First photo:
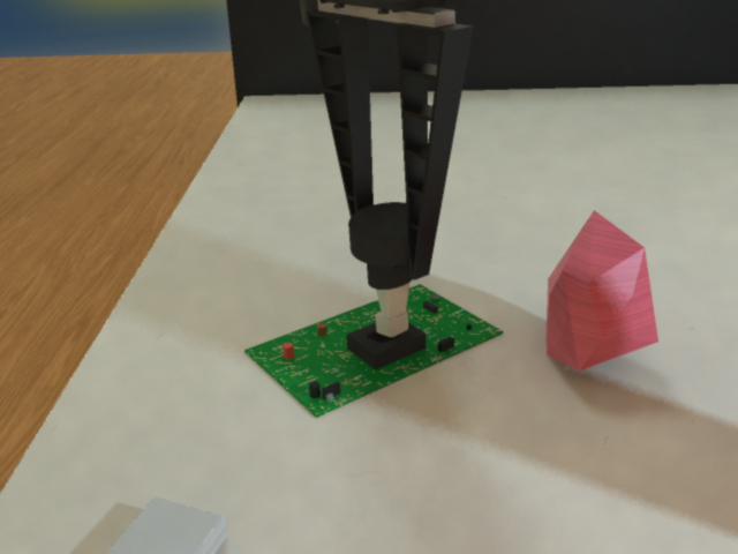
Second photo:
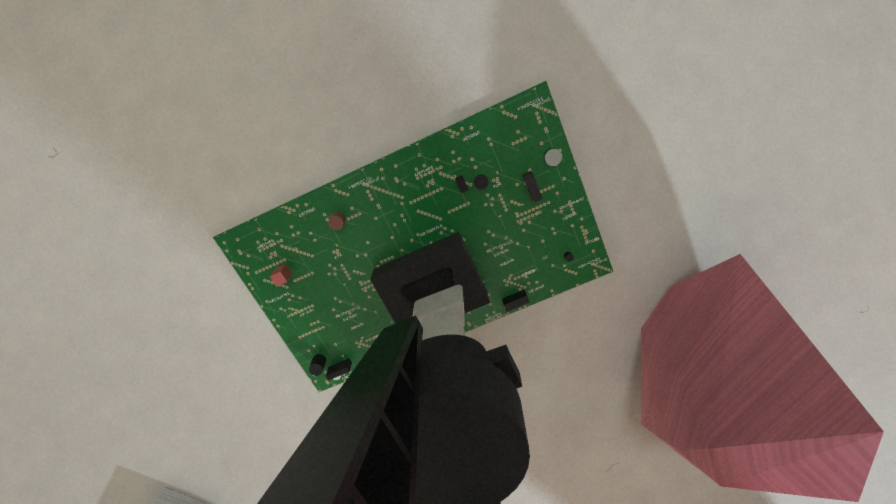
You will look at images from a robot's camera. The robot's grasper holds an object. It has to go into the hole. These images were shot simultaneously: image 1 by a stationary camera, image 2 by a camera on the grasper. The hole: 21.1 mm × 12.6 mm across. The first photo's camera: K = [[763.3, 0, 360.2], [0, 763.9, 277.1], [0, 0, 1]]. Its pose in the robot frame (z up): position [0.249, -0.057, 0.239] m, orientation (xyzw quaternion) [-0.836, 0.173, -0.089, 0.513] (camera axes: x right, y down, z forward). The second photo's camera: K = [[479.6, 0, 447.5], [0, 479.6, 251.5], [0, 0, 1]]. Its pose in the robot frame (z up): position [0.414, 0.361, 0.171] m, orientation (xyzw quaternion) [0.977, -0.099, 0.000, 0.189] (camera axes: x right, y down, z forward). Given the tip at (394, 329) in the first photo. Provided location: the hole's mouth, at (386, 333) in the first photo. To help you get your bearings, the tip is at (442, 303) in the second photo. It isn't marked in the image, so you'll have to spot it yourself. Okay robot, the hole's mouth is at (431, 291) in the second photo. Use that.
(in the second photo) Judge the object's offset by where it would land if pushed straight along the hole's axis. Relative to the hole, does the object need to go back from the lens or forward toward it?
Forward toward the lens, 3.0 mm.
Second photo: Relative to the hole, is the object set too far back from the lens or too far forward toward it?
Too far back from the lens, 3.0 mm.
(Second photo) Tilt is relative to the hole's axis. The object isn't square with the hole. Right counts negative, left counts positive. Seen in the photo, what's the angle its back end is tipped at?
3°
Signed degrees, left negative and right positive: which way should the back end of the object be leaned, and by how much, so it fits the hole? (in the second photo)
+3°
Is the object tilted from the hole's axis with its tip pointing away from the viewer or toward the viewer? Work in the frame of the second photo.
Toward
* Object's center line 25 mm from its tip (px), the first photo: (392, 292)
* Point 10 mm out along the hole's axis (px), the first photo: (385, 318)
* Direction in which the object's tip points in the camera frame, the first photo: [0.06, 0.85, 0.53]
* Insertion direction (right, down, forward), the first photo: [0.03, 0.89, 0.46]
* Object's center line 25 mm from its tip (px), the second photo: (441, 345)
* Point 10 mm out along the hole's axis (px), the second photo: (431, 304)
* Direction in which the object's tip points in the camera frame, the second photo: [0.01, -0.44, 0.90]
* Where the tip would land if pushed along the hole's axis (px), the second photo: (442, 298)
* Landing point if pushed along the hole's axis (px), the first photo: (394, 335)
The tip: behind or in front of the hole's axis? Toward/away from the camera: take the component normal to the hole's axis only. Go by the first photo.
In front
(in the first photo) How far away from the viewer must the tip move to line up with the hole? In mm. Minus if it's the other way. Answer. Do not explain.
1.9
